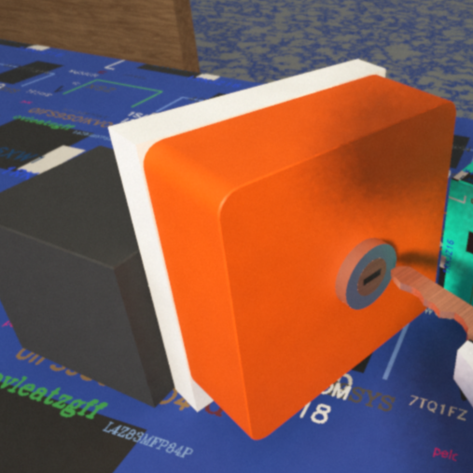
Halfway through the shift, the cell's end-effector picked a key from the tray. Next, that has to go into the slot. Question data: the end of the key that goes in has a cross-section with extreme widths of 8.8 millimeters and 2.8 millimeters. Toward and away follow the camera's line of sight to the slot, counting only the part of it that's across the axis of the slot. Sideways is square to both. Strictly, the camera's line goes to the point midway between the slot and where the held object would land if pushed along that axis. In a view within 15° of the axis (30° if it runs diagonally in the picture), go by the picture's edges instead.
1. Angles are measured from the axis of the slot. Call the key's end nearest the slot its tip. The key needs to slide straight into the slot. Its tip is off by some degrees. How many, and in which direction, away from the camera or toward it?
3 degrees, away from the camera.
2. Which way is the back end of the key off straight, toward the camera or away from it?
Toward the camera, by 3°.
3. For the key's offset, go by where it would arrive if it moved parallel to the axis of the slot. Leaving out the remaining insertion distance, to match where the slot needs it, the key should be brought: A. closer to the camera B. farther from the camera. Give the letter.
B
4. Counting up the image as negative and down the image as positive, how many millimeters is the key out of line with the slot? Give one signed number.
-5.5 mm
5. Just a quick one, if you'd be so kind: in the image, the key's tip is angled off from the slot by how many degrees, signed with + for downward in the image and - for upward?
-2°
